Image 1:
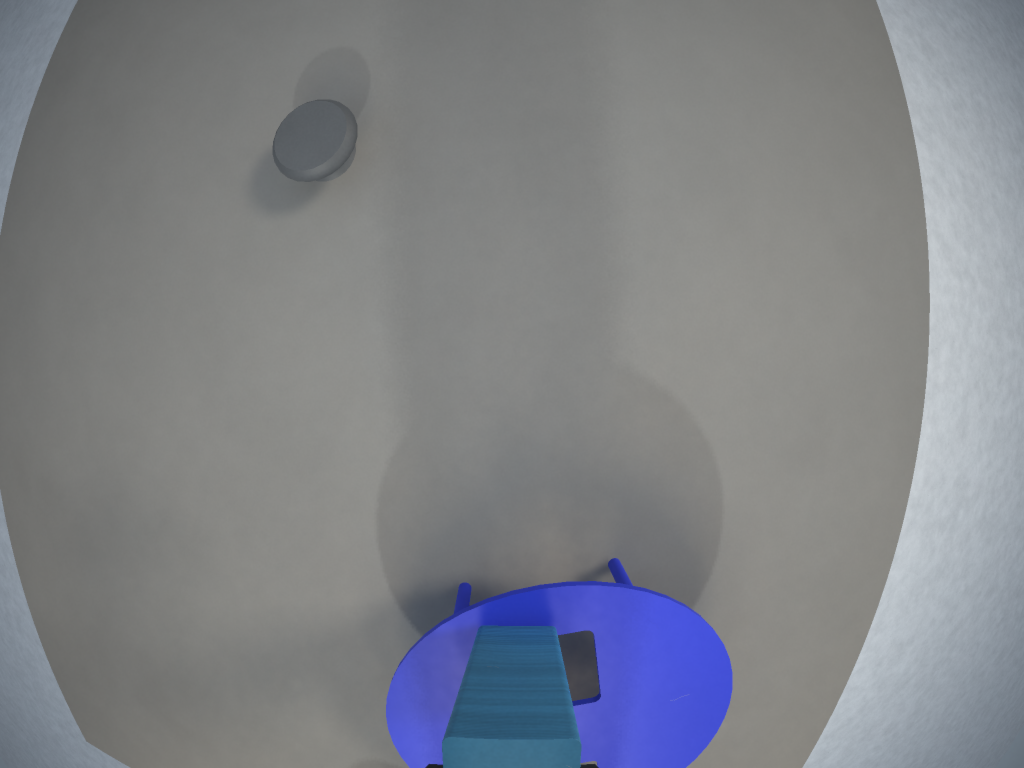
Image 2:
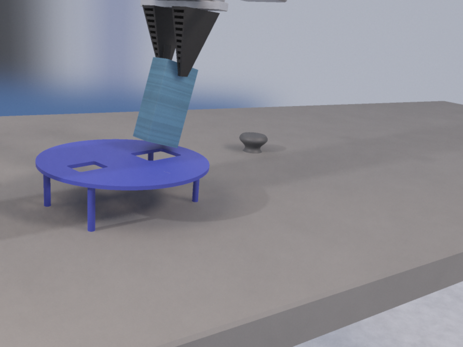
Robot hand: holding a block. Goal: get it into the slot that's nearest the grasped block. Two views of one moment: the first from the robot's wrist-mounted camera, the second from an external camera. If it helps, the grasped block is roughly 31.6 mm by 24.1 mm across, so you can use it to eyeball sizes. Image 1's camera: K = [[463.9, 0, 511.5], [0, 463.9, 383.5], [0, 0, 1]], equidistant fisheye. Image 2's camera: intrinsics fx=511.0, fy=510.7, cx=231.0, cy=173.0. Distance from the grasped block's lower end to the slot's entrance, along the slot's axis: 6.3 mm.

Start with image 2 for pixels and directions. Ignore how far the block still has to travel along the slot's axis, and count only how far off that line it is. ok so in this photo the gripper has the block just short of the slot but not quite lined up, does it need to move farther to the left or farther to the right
farther to the right
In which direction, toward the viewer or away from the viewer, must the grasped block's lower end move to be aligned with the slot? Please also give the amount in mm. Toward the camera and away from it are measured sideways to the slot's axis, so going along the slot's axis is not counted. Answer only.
toward, 15.7 mm
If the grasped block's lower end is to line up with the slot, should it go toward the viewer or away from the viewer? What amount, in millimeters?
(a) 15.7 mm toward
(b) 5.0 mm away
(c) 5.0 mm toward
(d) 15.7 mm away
a
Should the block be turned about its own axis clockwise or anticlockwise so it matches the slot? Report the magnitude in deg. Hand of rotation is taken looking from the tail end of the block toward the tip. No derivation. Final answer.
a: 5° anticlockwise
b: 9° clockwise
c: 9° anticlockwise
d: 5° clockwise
c
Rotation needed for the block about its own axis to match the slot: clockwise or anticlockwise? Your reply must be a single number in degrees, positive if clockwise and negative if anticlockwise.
-9
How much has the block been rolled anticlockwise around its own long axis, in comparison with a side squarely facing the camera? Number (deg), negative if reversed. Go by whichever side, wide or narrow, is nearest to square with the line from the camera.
33
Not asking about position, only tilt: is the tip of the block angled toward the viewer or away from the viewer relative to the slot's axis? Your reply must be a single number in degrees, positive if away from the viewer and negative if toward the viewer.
-10
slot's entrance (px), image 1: [558, 674]
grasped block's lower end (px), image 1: [517, 671]
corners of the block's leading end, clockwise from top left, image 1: [477, 625], [556, 625], [554, 712], [479, 711]
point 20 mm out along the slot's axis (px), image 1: [565, 714]
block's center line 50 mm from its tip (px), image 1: [513, 757]
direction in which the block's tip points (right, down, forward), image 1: [0.03, 0.20, 0.98]
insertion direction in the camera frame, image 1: [-0.01, -0.07, 1.00]
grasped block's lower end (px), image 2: [155, 142]
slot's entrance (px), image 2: [156, 154]
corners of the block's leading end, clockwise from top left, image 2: [131, 135], [163, 142], [178, 148], [146, 141]
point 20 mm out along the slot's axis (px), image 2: [157, 130]
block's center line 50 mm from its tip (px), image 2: [170, 83]
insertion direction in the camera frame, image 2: [-0.08, 0.95, 0.29]
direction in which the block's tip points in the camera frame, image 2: [-0.27, 0.96, 0.08]
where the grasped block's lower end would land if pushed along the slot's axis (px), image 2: [155, 149]
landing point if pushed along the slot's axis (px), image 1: [516, 659]
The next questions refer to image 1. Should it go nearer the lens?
No
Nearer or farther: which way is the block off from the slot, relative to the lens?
Nearer
